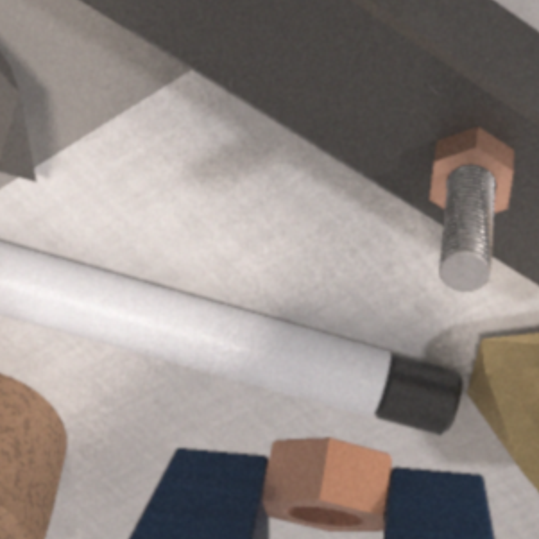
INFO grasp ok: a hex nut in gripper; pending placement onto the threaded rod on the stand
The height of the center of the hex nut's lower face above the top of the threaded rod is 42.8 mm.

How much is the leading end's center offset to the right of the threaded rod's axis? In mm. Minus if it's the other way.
-10.2

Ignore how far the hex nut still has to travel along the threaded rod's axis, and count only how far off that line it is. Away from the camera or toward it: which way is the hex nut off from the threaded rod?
toward

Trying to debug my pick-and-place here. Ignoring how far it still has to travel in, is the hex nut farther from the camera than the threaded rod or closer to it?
Closer

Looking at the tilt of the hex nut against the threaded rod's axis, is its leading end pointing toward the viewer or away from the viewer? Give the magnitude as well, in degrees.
30° toward

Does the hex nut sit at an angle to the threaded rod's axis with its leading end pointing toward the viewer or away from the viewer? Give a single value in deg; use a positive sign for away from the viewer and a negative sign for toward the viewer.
-30

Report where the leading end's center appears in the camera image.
[334, 455]

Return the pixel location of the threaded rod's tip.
[464, 272]

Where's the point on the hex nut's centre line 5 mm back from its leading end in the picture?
[324, 515]

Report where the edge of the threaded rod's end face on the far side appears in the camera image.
[461, 293]

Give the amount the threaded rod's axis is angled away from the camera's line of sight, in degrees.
37

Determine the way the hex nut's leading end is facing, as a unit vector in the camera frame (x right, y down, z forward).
[0.11, -0.90, 0.42]

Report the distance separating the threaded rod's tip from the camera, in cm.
15.7 cm

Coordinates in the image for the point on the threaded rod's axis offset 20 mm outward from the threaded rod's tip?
[455, 393]

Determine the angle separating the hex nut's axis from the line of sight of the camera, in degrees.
75

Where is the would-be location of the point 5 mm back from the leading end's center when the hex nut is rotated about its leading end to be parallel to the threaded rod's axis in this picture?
[326, 500]

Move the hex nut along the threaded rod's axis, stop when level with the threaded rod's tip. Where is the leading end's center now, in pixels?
[383, 169]
